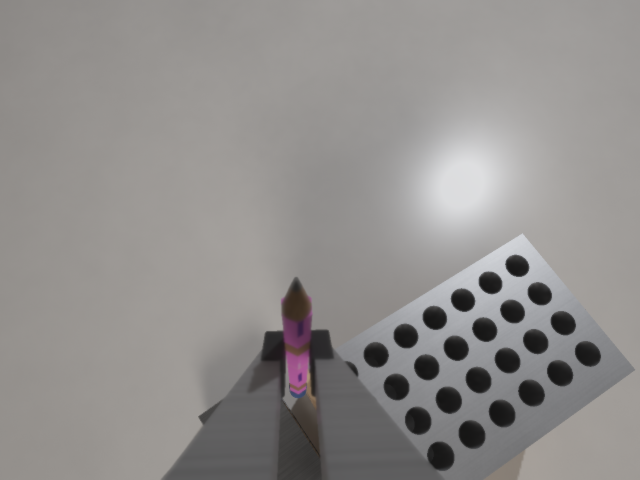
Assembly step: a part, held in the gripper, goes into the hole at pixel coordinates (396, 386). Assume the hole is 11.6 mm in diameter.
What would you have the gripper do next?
Tilt the part's rear end 2.8 deg left and 2.8 deg down in the image, pivoting on its leading end. Move the part 43.8 mm right. Then guide it straight in.
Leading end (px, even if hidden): (298, 389)
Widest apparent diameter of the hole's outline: 27 px
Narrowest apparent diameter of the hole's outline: 25 px
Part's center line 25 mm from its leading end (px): (297, 380)
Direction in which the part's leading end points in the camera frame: [-0.04, 0.42, 0.91]
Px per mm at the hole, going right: 2.3
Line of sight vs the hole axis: 9.5 deg
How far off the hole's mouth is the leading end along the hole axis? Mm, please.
Hard to tell from nearly end-on: roughly 0 to 6 mm. A side view would settle it.
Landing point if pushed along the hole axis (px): (298, 390)
